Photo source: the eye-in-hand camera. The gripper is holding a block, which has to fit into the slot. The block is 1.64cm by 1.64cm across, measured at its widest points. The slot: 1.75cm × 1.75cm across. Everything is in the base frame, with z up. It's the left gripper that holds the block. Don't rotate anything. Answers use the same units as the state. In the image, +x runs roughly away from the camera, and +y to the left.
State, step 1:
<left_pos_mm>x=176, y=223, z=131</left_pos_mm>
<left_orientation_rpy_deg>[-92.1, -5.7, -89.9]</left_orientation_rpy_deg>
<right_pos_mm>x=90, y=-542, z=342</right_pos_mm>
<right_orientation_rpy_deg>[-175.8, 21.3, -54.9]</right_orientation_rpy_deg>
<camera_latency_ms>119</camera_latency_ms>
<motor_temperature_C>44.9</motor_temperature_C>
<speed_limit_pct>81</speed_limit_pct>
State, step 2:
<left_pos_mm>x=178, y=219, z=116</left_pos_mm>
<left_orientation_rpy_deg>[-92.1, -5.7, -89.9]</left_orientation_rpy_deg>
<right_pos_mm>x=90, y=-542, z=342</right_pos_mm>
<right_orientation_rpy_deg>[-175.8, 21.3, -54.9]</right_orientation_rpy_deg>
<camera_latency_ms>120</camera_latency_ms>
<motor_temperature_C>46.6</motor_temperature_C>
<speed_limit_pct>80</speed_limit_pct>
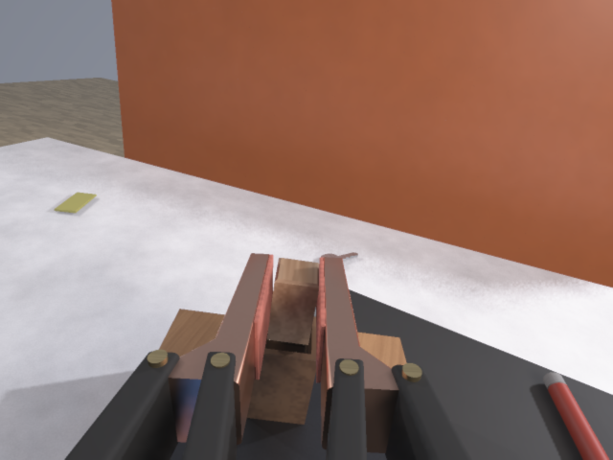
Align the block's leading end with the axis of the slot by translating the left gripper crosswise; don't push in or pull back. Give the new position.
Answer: x=178, y=219, z=116
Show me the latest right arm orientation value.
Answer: [-175.8, 21.3, -54.9]
